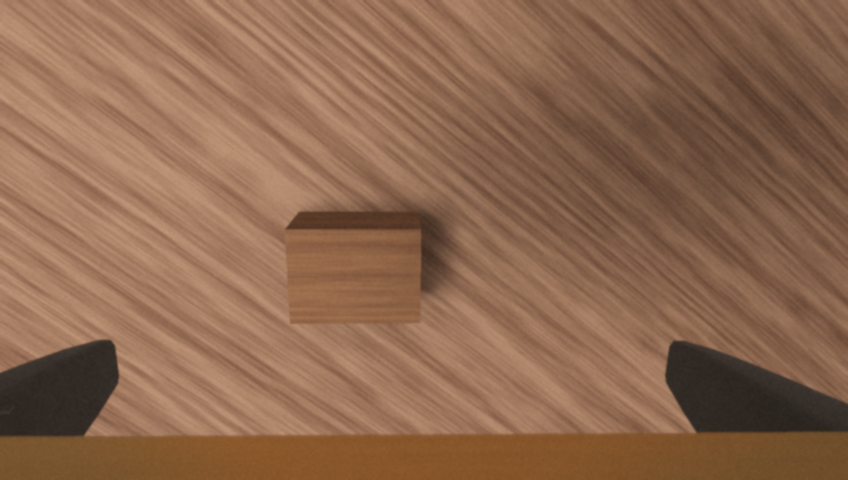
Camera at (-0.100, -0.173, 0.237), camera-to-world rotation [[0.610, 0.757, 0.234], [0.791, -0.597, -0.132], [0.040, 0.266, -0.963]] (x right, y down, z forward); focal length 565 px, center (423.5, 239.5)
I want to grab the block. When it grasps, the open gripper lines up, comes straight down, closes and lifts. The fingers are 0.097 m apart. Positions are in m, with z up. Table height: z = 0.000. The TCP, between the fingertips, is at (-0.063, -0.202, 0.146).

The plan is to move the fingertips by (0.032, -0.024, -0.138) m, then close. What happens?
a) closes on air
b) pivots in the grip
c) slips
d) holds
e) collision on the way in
d

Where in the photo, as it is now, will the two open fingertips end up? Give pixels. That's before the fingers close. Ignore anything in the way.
(288, 292) and (513, 293)
